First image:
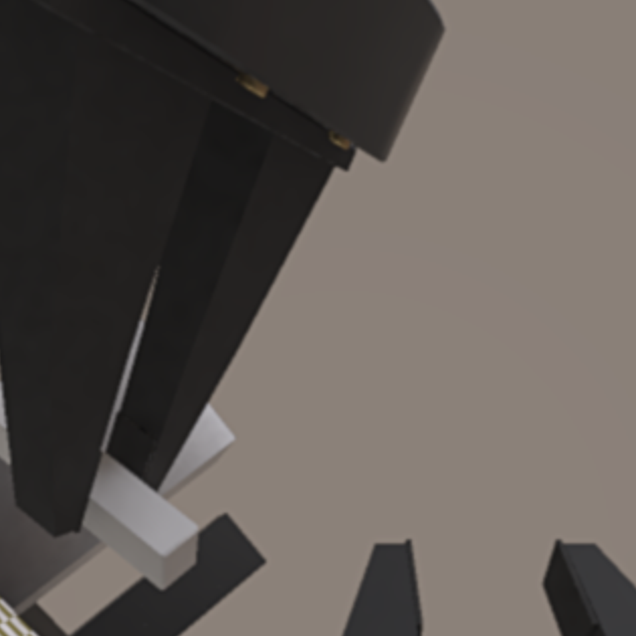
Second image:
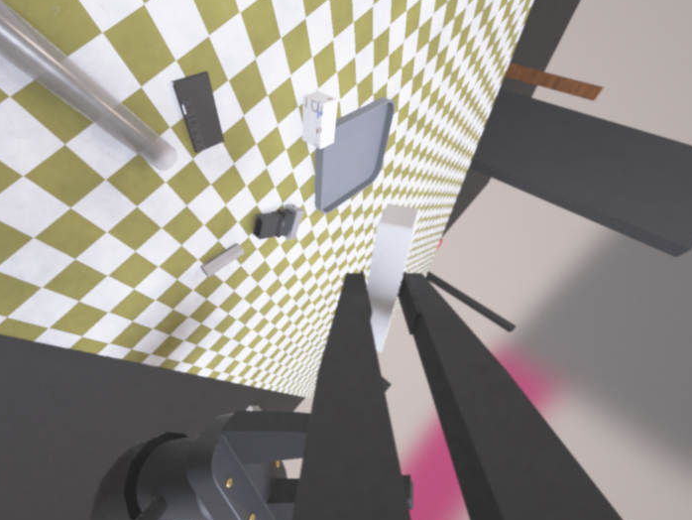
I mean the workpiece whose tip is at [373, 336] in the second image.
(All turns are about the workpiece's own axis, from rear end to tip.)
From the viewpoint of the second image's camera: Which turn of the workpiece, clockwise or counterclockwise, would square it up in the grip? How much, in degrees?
counterclockwise, 23 deg
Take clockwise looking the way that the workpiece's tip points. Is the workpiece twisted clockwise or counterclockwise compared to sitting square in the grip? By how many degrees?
clockwise, 23 deg
